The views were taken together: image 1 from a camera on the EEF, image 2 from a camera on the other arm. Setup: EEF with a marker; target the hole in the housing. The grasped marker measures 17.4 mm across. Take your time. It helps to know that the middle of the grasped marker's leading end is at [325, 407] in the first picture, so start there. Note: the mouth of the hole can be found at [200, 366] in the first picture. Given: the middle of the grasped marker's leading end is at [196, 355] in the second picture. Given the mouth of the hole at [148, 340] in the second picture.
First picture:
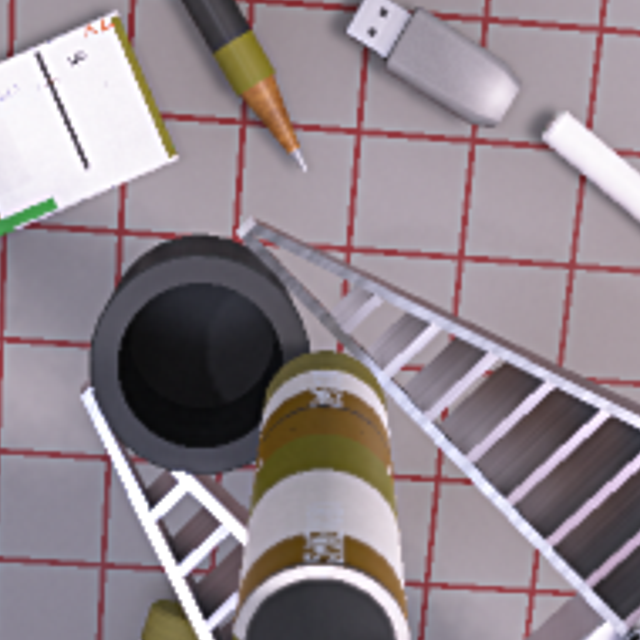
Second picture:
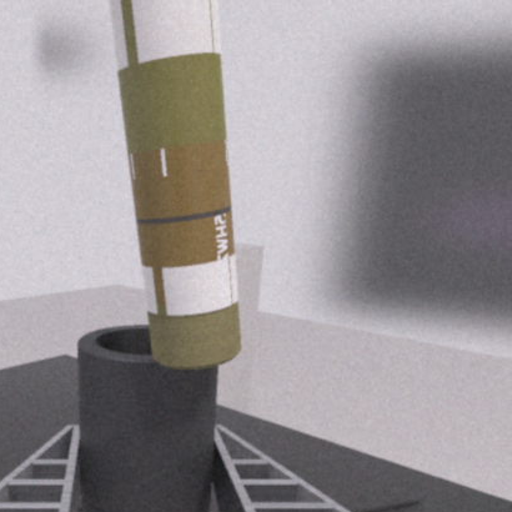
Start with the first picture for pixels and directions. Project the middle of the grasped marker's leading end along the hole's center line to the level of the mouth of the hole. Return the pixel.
[324, 406]
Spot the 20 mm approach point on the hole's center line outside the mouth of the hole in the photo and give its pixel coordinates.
[200, 389]
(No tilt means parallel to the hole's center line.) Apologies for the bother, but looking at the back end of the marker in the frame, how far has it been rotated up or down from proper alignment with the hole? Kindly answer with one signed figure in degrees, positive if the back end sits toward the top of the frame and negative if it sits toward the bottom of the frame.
-7°
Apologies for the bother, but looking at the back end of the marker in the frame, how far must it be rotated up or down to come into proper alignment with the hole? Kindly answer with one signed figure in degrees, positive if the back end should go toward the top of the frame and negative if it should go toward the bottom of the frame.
+7°
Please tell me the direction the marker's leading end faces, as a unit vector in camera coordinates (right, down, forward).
[0.04, -0.39, 0.92]
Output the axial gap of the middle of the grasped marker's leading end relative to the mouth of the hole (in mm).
1 mm
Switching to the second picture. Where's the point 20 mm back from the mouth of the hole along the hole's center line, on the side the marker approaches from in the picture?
[149, 250]
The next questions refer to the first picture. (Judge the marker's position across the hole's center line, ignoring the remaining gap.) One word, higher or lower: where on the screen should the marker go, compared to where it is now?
higher
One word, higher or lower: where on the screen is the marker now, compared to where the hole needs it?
lower
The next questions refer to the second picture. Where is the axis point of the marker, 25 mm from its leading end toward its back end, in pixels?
[184, 228]
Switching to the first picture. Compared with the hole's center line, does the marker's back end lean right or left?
Left
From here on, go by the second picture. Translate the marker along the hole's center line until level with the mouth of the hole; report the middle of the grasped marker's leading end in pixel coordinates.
[196, 361]
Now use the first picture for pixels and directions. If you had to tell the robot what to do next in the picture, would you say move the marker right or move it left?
I'd say move it left.
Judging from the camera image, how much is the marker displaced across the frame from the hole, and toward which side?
18 mm toward the right
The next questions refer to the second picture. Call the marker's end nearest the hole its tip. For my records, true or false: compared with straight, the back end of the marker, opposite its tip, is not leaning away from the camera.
True
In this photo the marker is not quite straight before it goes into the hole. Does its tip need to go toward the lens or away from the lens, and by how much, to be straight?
Toward the lens, 3°
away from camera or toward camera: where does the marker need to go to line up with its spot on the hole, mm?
away from camera, 16 mm
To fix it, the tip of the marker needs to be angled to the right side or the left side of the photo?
It needs to be angled to the left side.
